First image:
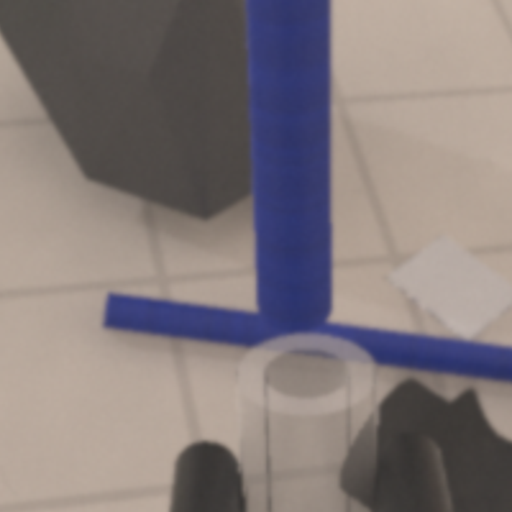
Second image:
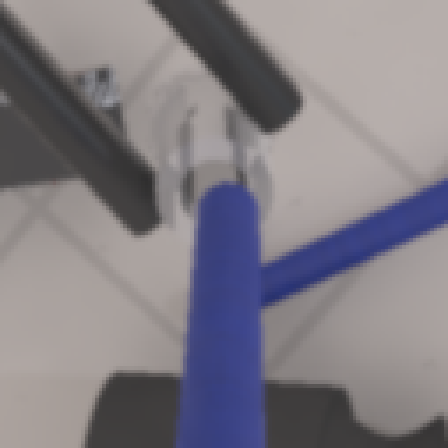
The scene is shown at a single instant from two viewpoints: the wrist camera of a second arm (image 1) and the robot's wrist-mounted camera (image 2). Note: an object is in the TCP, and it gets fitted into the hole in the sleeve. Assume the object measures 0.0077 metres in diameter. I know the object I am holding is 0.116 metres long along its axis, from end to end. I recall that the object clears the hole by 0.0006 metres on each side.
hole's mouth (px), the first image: (306, 372)
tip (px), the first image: (294, 308)
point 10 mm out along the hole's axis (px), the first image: (305, 290)
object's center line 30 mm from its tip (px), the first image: (289, 44)
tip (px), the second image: (227, 212)
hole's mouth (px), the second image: (214, 193)
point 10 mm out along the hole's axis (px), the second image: (216, 220)
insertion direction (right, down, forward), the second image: [0.01, -0.29, 0.96]
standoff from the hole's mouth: 7 mm
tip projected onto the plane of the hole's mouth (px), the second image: (226, 193)
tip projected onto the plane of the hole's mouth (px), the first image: (295, 368)
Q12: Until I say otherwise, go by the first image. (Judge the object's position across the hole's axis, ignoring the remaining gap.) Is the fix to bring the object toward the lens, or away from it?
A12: Toward the lens, 1 mm.
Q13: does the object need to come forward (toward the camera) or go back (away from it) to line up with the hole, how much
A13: forward, 1 mm
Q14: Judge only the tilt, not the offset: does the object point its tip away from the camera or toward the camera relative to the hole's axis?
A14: away
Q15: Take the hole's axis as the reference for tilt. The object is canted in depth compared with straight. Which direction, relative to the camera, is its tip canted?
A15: Away from the camera
